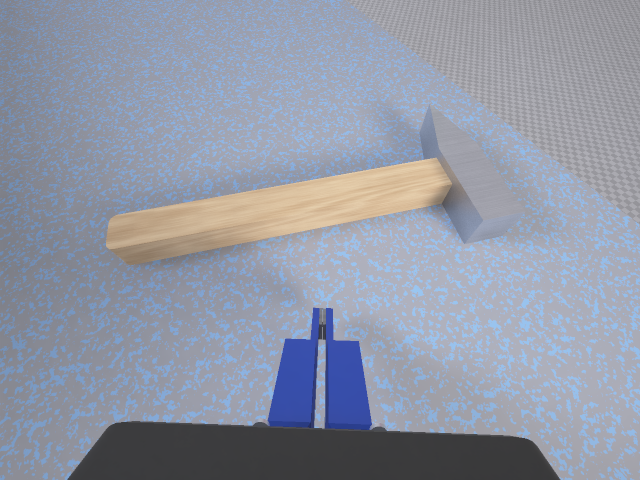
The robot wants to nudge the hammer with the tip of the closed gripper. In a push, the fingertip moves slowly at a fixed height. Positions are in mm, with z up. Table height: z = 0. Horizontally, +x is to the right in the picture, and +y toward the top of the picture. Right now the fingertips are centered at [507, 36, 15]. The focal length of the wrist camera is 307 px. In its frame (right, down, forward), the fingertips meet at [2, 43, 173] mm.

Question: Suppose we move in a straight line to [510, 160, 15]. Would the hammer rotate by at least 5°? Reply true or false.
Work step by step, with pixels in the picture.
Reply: The push goes from [322, 315] to [325, 157].
In the picture, it goes mostly up.
The center of mass is at [442, 181].
The push's line passes left of the center of mass.
Pushing up, left of the center of mass, turns it clockwise.
Answer: true
